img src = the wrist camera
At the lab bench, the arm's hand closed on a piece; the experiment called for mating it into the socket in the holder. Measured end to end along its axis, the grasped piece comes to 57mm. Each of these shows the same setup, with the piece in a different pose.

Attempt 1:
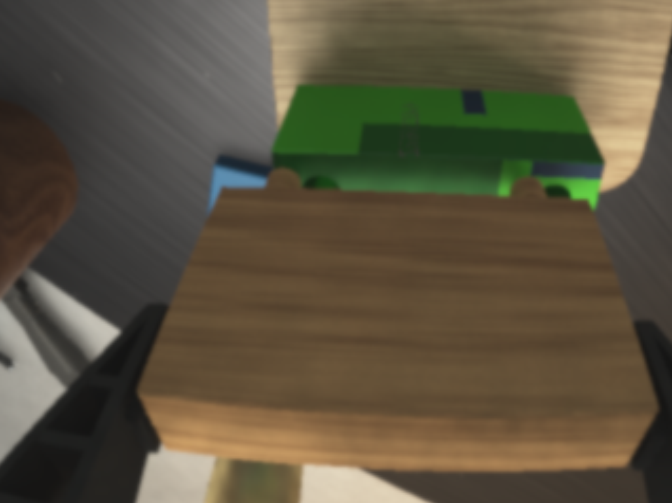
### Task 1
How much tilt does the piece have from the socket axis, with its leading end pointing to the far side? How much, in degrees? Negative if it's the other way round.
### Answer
0
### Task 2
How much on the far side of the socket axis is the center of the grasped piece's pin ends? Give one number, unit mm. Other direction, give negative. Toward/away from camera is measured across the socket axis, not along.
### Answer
-5
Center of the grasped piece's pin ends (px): (405, 184)
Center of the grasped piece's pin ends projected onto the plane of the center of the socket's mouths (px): (405, 177)

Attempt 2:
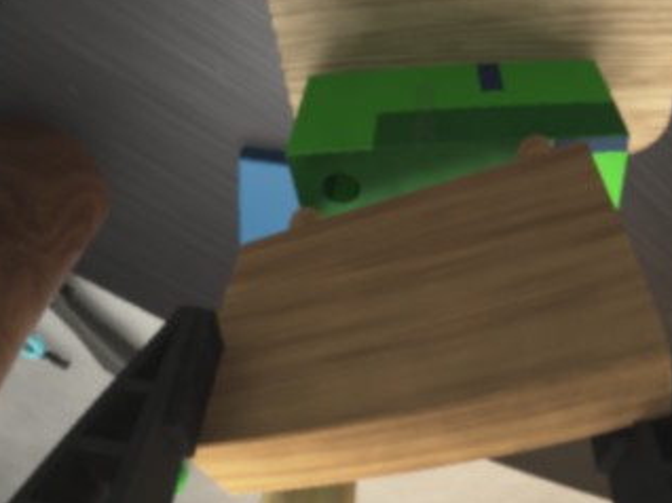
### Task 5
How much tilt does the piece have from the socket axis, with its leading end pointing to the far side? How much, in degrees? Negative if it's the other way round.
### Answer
5
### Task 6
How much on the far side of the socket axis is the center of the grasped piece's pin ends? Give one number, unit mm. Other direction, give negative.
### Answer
-1
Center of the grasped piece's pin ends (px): (417, 185)
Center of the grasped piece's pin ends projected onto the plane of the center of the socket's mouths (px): (417, 180)
